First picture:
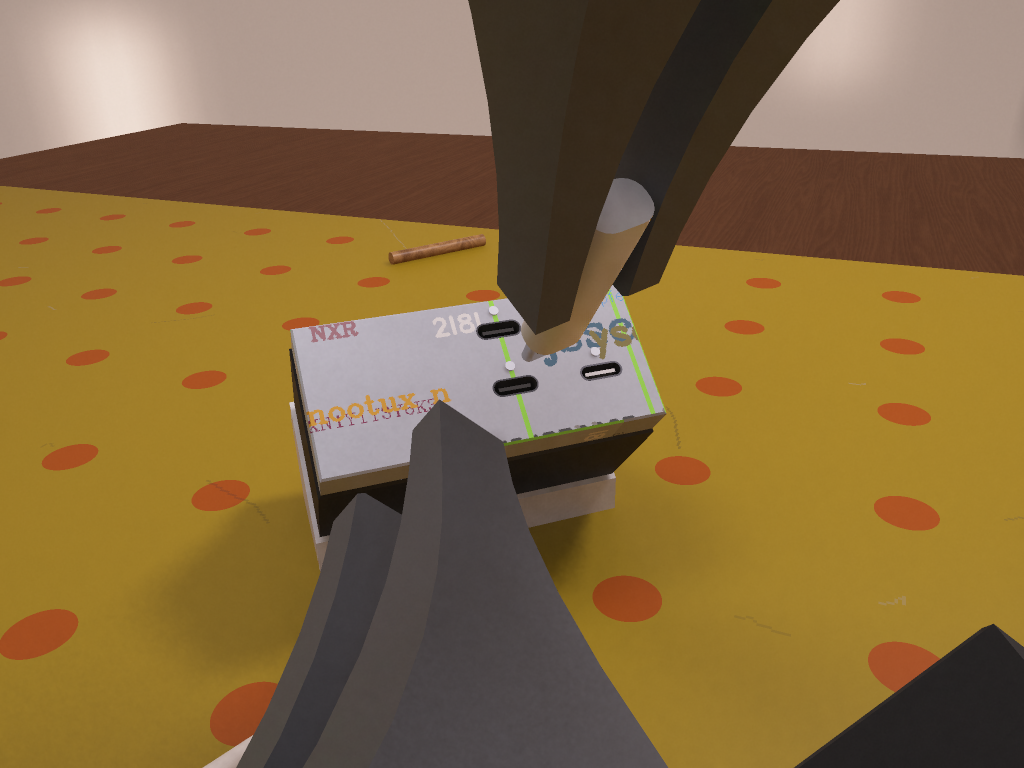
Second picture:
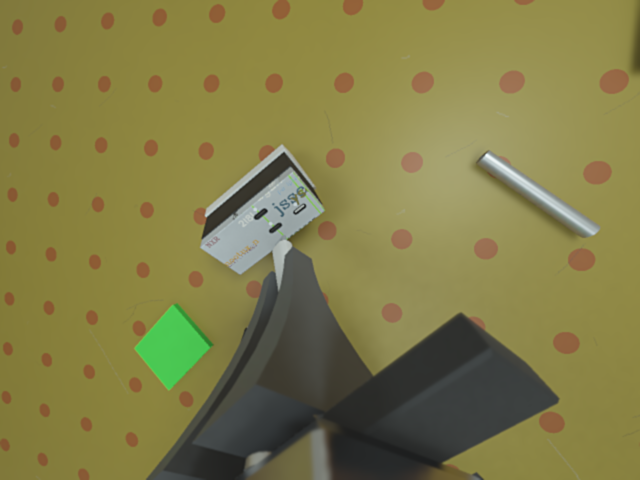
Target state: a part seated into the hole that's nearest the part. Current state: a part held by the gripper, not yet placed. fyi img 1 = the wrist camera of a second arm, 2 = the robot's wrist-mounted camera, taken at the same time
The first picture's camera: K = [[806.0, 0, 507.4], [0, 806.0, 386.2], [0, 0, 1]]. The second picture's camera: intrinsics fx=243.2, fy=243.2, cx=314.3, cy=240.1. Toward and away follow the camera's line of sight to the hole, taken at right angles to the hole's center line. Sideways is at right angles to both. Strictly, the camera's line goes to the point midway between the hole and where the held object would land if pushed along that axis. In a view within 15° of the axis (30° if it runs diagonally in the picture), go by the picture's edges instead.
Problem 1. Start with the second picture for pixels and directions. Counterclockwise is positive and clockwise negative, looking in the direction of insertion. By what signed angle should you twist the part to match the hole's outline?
-13.8°

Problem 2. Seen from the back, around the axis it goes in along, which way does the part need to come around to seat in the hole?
Clockwise

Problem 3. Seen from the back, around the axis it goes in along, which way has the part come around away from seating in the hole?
Counterclockwise

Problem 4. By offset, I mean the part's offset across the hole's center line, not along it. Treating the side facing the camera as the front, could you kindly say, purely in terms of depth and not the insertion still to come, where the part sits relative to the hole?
In front of it

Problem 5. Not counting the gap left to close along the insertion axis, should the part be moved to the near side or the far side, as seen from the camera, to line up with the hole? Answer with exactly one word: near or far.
far

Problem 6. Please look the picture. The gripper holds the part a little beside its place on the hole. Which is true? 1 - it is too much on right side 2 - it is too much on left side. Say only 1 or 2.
1

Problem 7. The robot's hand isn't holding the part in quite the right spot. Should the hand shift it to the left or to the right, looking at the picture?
It should shift it to the left.

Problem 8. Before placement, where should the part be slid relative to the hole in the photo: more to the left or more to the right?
It should be slid more to the left.
